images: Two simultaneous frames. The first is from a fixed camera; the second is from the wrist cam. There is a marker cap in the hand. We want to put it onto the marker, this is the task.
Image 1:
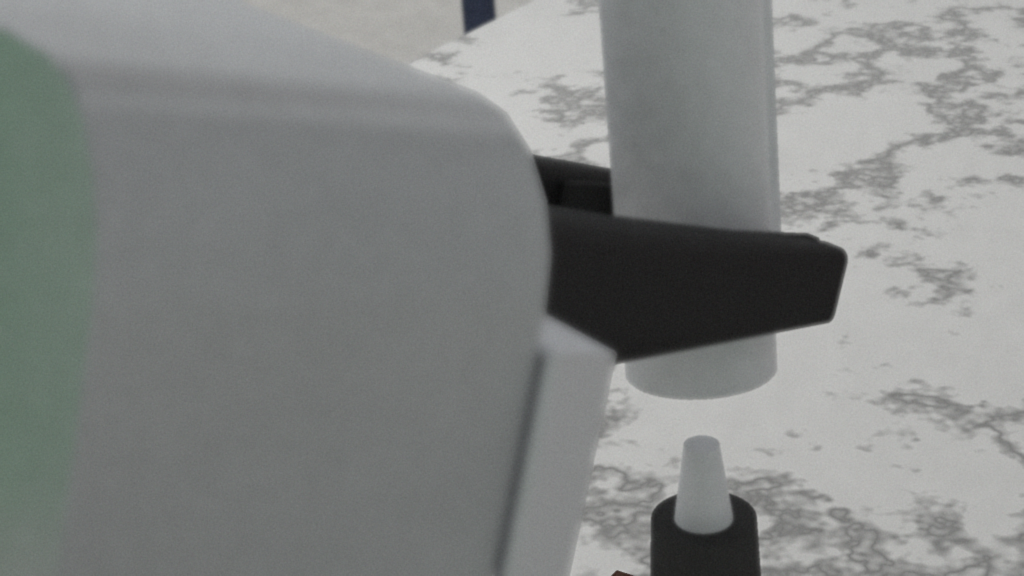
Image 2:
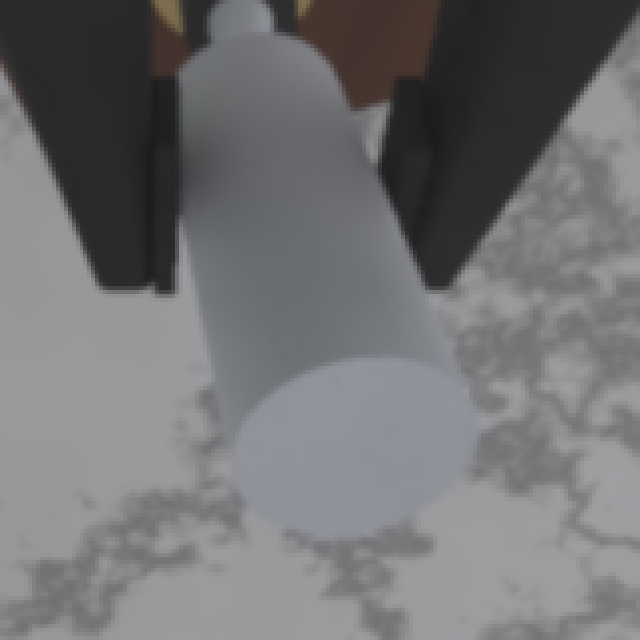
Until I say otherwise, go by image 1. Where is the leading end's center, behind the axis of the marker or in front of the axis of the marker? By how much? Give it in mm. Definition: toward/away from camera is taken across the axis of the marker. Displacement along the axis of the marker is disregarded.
0 mm

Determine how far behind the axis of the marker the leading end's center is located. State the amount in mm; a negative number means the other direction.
0

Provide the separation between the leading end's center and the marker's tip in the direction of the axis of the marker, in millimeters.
10 mm

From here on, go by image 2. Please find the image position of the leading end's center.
(251, 112)

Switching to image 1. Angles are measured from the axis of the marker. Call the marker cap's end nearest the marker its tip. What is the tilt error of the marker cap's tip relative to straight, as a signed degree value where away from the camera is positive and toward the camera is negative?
-6°

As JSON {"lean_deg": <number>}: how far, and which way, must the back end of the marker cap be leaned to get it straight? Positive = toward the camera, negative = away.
{"lean_deg": 6}

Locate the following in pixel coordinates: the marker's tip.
(701, 444)

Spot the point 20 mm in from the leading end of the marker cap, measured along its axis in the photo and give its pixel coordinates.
(692, 221)

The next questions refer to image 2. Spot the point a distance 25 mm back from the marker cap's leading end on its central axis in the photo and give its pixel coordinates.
(294, 253)

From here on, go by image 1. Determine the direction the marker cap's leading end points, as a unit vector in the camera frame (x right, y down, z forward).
[0.09, 0.95, 0.30]

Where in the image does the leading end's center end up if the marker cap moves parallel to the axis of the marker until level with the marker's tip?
(703, 443)

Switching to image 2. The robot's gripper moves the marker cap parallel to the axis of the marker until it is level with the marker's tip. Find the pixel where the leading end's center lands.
(245, 68)

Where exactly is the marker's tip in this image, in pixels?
(246, 66)

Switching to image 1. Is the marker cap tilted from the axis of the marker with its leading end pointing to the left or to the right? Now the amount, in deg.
Right, 1°

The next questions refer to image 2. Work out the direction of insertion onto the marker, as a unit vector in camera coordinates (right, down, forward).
[0.00, -0.60, 0.80]

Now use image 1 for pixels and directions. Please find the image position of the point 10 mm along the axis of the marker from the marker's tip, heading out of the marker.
(699, 375)

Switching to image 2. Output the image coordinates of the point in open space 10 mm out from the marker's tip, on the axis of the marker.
(251, 108)

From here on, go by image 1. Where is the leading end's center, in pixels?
(701, 372)
